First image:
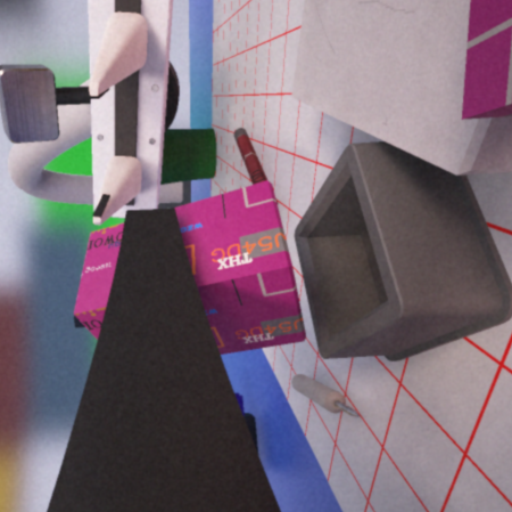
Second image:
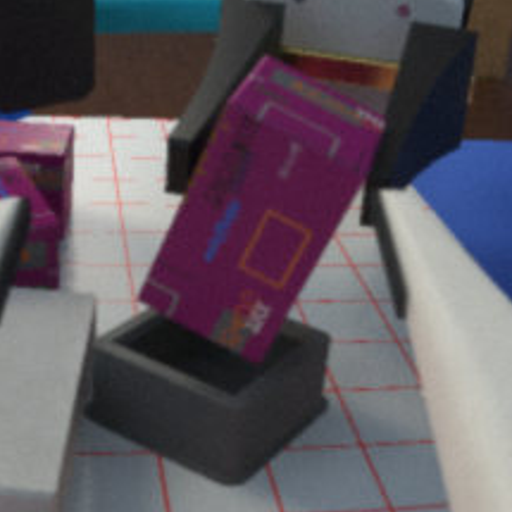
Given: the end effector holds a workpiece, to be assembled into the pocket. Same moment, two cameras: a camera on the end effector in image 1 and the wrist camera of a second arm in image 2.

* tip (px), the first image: (289, 260)
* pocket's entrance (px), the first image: (333, 262)
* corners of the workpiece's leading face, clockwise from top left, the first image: (272, 184), (292, 265), (306, 336), (287, 257)
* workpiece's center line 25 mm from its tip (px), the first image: (206, 279)
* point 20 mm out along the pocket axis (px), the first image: (264, 266)
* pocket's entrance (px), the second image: (214, 338)
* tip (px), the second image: (215, 299)
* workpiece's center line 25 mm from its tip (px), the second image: (253, 225)
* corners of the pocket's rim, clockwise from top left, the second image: (120, 341), (198, 294), (305, 335), (233, 390)
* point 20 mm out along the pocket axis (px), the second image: (220, 271)
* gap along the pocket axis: 12.5 mm
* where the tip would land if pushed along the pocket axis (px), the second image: (211, 340)
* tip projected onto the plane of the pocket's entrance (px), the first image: (332, 258)
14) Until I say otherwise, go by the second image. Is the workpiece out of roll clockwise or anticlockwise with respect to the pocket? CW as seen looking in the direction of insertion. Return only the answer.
anticlockwise
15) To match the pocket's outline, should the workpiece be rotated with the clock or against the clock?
with
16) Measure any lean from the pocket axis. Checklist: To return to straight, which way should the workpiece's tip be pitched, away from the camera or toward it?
The tip should be pitched 10° toward the camera.
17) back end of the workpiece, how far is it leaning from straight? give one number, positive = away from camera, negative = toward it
-10°
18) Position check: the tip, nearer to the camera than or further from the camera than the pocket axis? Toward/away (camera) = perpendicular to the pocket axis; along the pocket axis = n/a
nearer
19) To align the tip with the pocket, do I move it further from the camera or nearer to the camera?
further
